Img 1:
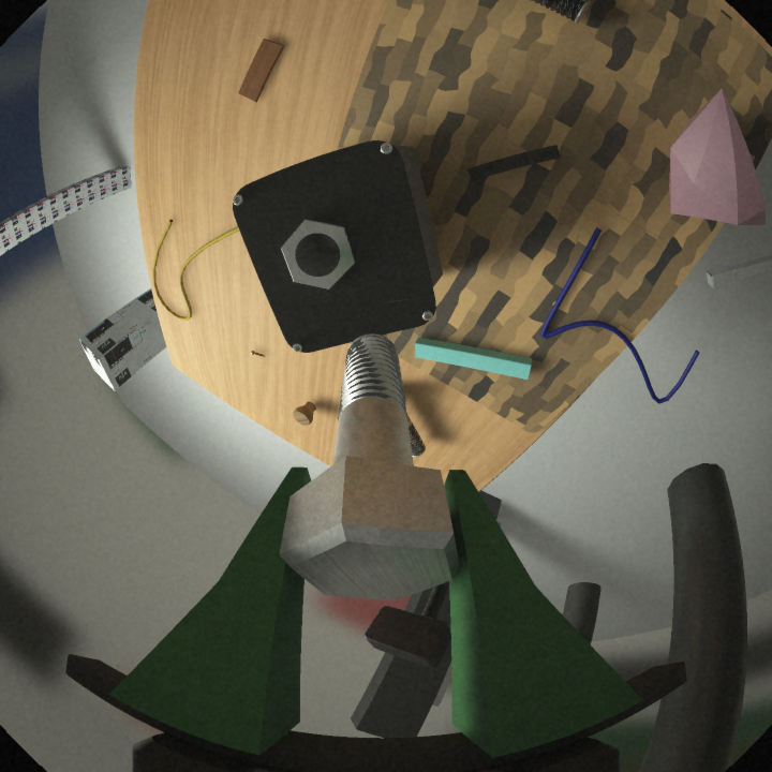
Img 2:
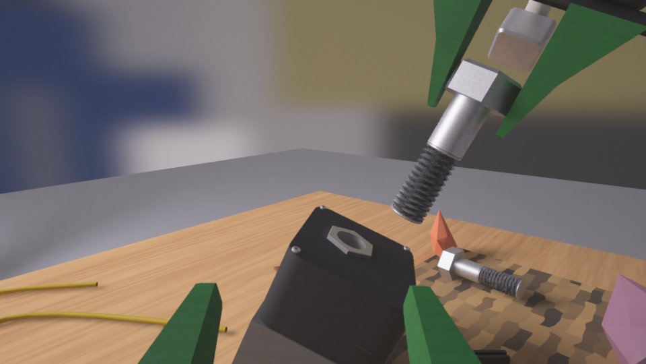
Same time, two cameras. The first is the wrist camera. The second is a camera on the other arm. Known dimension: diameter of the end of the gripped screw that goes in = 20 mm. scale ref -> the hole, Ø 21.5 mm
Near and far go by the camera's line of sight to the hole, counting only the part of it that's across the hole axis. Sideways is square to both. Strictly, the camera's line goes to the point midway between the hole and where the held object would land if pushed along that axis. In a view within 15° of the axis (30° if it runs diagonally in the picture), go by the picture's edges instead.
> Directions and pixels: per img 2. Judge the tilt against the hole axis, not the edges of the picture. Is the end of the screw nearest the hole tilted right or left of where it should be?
left

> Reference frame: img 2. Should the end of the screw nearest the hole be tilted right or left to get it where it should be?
right

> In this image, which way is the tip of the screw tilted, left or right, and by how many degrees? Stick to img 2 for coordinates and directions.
Left, 2 degrees

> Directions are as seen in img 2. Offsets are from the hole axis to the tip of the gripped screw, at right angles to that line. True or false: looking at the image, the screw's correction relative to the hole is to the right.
False

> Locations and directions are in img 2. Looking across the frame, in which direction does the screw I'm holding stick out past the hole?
To the right.

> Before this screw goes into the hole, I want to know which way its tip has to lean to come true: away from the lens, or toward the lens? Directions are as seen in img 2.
Away from the lens

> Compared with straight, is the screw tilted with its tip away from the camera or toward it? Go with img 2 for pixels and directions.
It's tilted with its tip toward the camera.

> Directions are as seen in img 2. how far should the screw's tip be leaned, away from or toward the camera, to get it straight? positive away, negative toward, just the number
+2°

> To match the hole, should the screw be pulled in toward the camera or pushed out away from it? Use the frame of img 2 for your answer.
Pushed out
